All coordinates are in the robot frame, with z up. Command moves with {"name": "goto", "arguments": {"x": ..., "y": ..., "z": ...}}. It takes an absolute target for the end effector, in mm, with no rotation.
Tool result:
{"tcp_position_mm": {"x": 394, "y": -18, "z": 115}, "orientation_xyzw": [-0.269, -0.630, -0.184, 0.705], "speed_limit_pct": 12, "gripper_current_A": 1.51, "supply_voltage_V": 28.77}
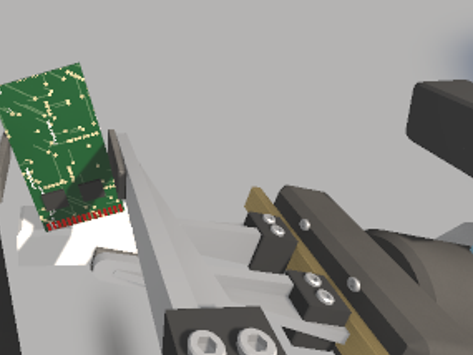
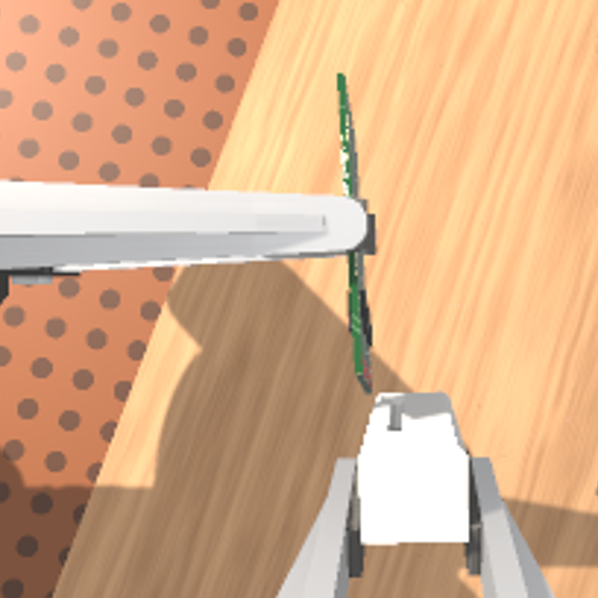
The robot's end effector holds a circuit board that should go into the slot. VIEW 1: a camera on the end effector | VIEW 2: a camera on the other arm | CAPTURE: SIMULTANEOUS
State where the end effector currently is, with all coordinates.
{"x": 394, "y": -18, "z": 115}
